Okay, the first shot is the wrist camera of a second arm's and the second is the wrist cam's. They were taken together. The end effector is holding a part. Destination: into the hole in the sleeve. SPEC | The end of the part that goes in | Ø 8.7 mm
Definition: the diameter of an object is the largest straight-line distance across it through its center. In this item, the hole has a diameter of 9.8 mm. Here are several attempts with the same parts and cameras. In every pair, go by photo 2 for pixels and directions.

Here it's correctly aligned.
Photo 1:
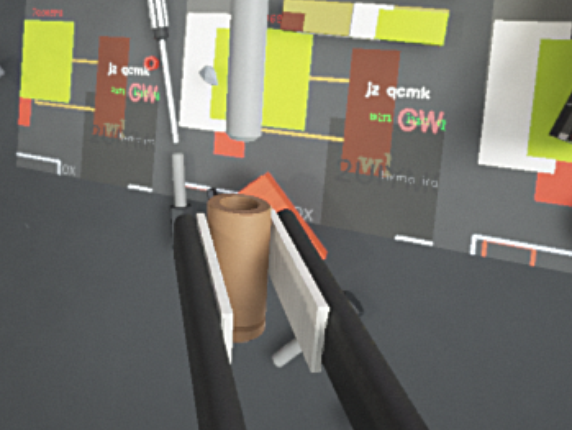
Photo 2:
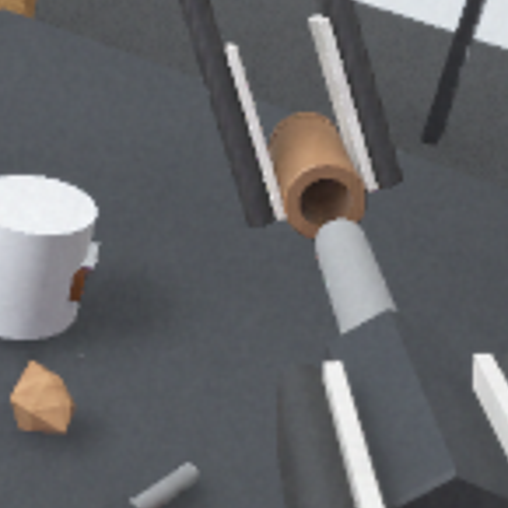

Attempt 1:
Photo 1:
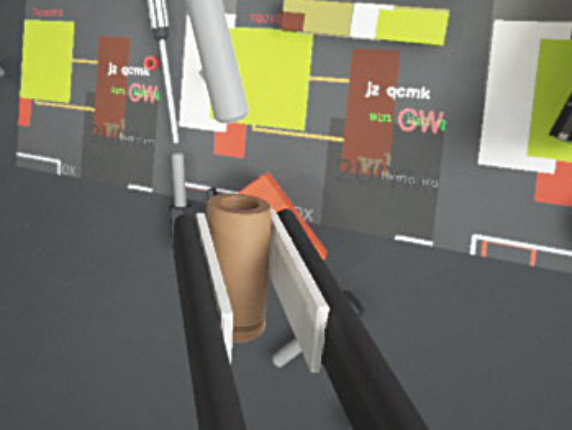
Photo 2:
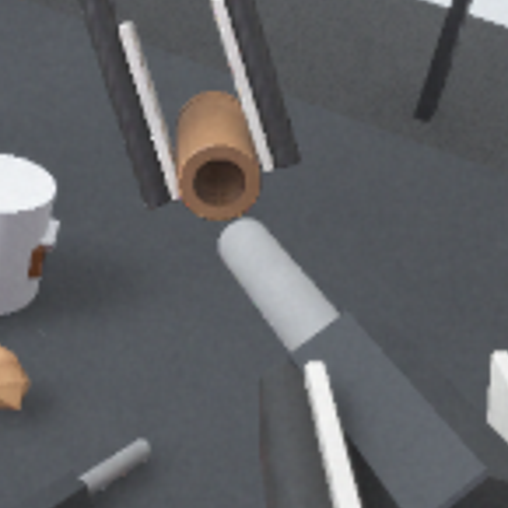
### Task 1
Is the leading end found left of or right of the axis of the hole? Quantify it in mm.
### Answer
right, 2.4 mm

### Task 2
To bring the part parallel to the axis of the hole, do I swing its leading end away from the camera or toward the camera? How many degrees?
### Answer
away, 2°

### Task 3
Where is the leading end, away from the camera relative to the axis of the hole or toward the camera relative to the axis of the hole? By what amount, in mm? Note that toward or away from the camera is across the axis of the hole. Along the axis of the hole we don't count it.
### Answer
away, 2.0 mm
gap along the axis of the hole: 19.9 mm
